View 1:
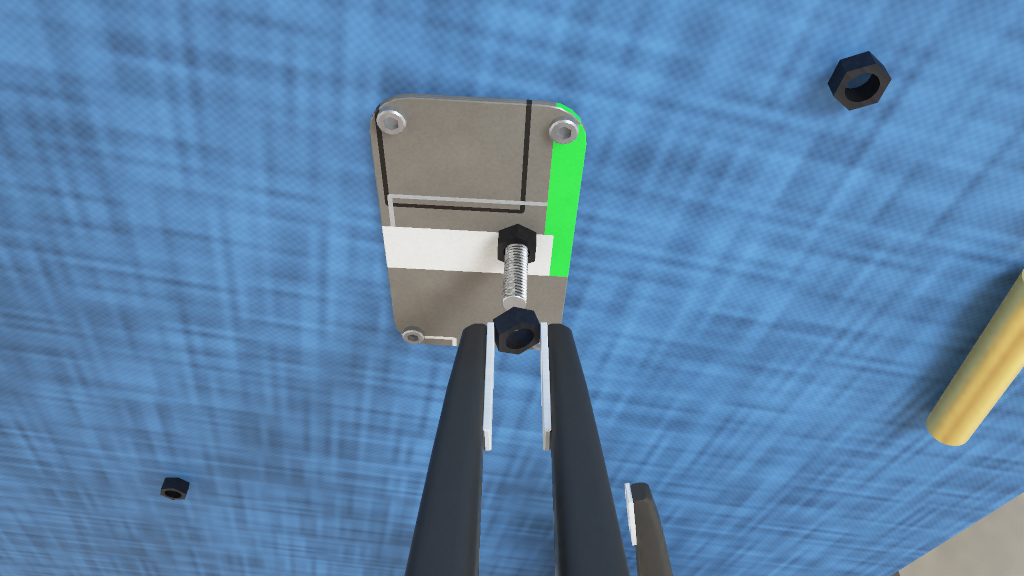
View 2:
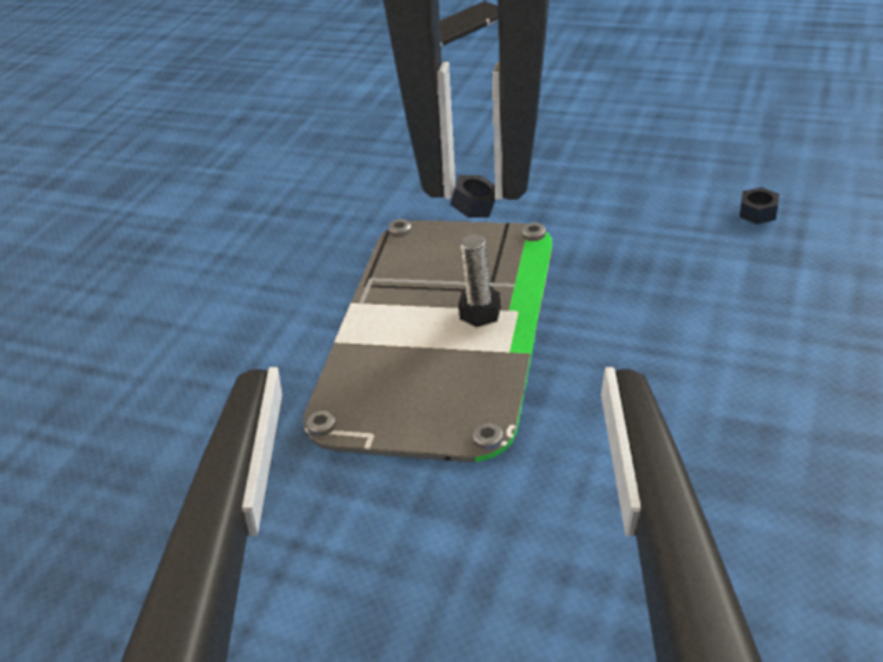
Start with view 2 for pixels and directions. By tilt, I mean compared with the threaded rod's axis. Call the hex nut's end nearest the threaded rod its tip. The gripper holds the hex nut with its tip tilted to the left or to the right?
The tip is tilted to the left.

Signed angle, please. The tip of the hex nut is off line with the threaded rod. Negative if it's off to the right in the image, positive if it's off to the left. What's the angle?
20°

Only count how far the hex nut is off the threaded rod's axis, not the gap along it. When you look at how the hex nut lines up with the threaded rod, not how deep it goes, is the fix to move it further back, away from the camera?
No

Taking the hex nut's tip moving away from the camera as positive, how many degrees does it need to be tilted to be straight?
-3°
